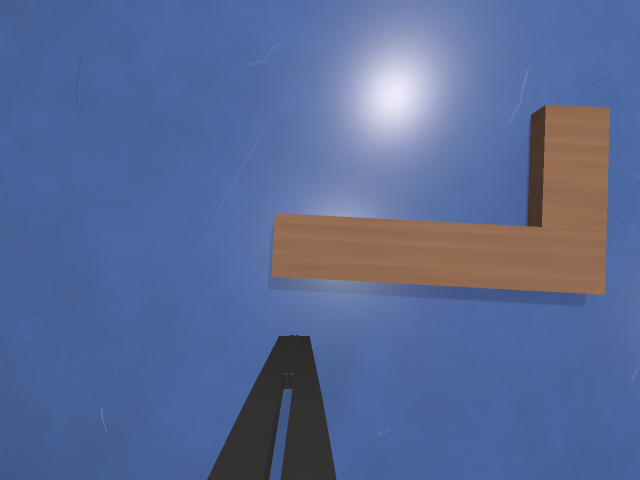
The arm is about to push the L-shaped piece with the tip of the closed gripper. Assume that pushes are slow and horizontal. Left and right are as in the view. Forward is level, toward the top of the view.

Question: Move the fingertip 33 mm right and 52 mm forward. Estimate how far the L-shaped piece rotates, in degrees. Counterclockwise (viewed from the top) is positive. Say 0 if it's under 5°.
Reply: -17

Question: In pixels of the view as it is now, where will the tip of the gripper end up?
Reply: (367, 227)

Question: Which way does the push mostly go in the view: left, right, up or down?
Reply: up
